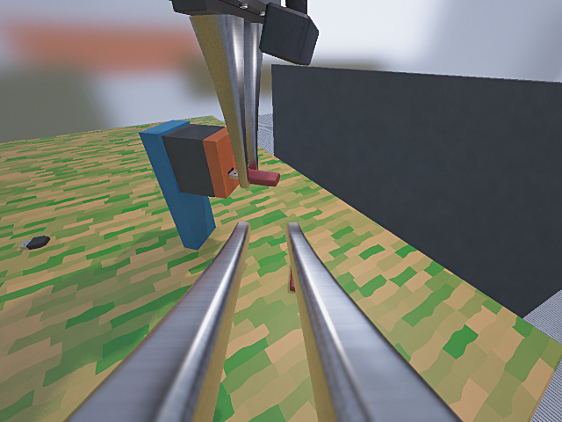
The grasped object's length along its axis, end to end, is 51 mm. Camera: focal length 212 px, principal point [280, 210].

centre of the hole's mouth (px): [230, 171]
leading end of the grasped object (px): [231, 173]
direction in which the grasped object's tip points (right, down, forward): [-0.96, -0.16, 0.22]
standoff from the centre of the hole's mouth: 1.5 mm
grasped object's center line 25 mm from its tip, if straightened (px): [253, 176]
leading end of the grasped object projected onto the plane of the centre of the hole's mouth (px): [230, 173]
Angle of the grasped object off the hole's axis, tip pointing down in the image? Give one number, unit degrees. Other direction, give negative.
0
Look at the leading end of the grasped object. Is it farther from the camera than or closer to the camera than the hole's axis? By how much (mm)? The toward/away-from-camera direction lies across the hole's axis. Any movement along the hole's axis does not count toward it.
Can't tell exactly from this view: probably between 7.0 mm closer and 3.0 mm farther. A closer look or another angle would help.
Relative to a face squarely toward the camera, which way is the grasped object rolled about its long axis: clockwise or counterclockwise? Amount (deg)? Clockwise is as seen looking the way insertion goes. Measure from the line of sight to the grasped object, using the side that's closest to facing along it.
Hard to tell from this view: probably between 4° clockwise and 37° counterclockwise. I'd look again from closer, or from another side.
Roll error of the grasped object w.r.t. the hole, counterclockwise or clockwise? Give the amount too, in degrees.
Unclear from this view: somewhere between 31° clockwise and 9° counterclockwise. I'd look again from closer, or from another side.
